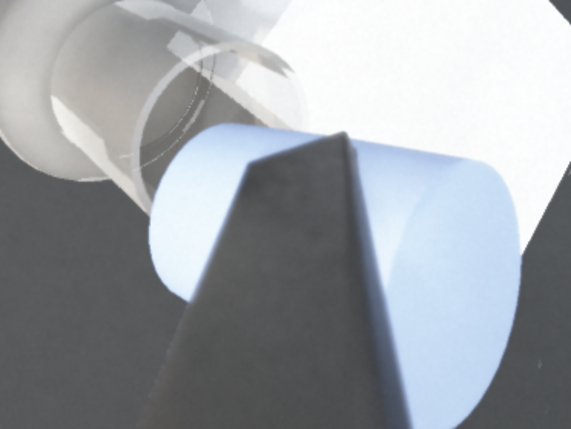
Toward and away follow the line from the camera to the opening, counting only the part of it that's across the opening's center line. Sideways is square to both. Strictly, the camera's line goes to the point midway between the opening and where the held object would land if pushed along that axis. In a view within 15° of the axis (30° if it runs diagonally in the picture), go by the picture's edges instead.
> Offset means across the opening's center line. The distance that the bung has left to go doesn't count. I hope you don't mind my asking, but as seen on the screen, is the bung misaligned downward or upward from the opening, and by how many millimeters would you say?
Downward, 9.2 mm
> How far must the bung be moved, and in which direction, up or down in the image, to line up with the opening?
9.2 mm up
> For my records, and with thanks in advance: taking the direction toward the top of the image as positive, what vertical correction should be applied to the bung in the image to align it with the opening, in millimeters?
+9.2 mm
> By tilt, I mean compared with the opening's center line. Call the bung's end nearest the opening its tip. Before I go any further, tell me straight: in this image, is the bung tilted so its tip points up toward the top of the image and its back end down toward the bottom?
No
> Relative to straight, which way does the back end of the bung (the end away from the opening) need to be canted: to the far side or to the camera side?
Camera side
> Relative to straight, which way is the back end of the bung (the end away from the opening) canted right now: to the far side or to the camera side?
Far side
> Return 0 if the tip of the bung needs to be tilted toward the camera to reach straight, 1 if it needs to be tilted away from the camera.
1
